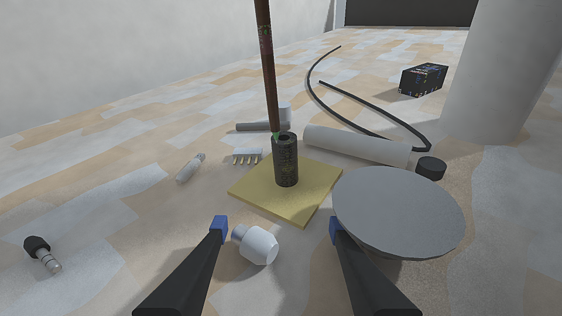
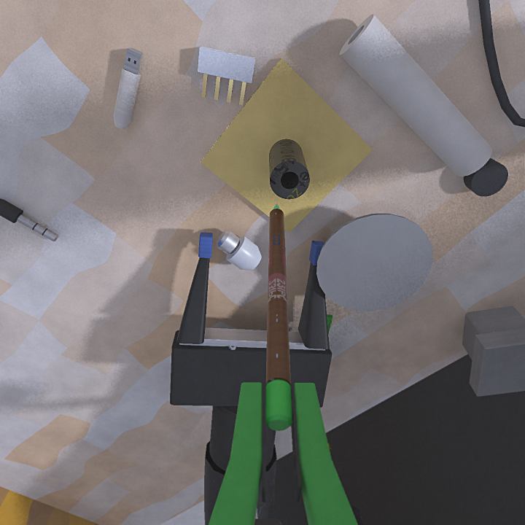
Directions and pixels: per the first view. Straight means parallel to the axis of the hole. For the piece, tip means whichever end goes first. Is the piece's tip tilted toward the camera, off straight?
No.
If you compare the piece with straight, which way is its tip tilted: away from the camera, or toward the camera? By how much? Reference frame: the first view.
Away from the camera, 5 degrees
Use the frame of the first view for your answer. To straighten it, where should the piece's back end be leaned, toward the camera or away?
It should be leaned away from the camera.
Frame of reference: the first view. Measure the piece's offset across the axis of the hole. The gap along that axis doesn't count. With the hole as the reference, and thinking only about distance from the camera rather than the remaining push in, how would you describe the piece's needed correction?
Further from the camera
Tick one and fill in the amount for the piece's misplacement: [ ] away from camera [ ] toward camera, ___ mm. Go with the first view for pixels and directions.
Toward camera, 14 mm
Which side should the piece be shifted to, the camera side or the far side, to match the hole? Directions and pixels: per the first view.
The far side, 14 mm.
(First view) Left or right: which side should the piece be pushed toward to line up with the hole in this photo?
right
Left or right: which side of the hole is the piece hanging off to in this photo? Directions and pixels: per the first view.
left
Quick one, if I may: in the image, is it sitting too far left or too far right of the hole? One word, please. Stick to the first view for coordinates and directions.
left
